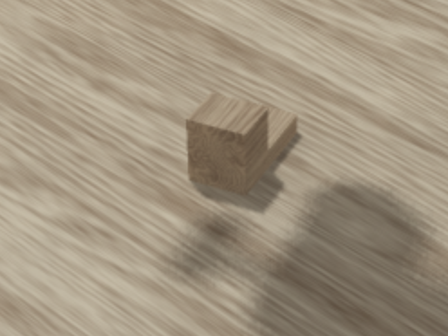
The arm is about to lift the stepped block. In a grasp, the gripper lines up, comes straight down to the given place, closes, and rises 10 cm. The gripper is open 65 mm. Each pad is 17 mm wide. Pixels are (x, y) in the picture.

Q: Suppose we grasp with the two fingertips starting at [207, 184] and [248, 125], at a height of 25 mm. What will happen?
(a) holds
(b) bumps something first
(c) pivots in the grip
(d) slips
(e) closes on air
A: a
